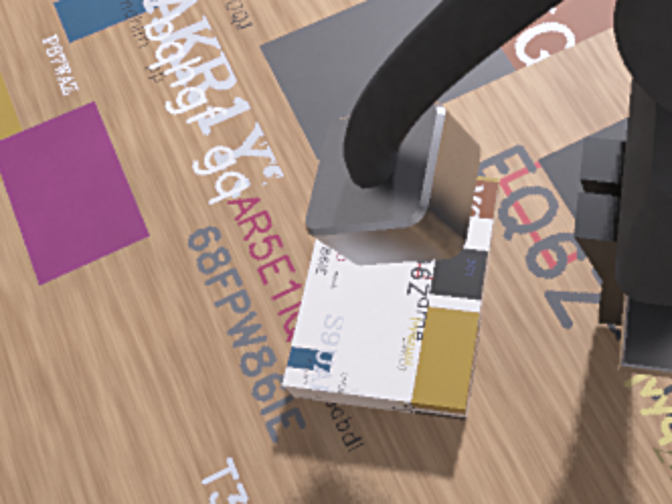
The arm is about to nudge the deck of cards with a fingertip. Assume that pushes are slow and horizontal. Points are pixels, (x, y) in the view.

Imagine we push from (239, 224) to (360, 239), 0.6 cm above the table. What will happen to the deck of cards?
It slides, and turns clockwise by about 15° (seen from above).
